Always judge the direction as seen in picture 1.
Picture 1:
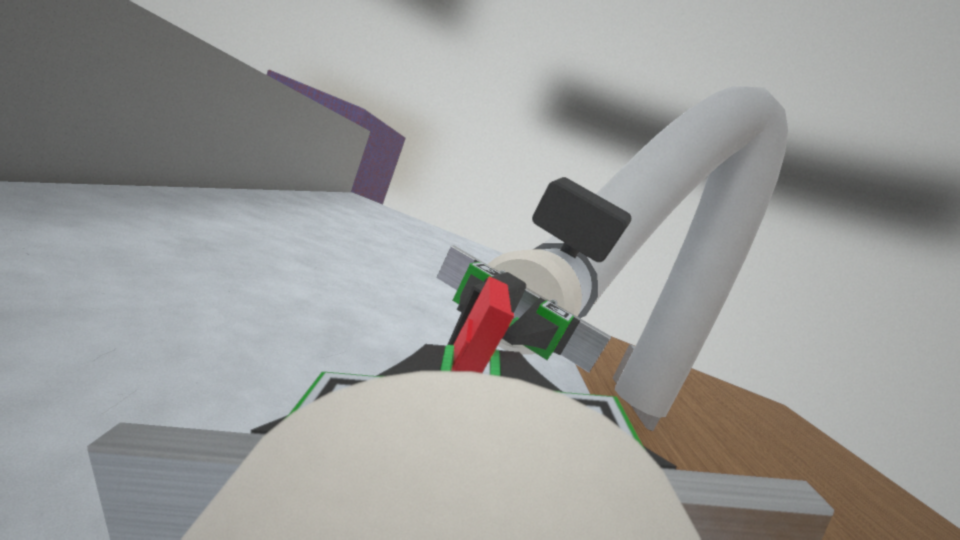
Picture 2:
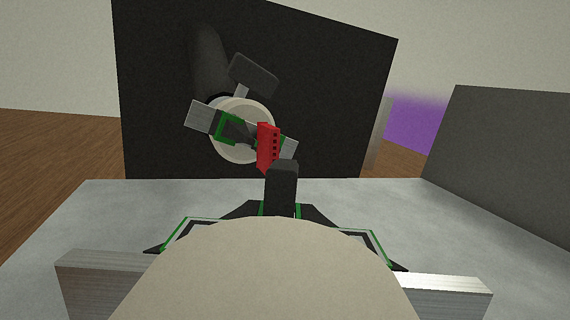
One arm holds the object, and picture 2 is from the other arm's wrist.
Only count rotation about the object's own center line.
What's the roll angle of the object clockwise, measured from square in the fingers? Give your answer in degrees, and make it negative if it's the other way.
21

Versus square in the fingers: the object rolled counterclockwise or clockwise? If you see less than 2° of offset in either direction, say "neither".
clockwise

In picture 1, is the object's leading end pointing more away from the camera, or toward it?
away
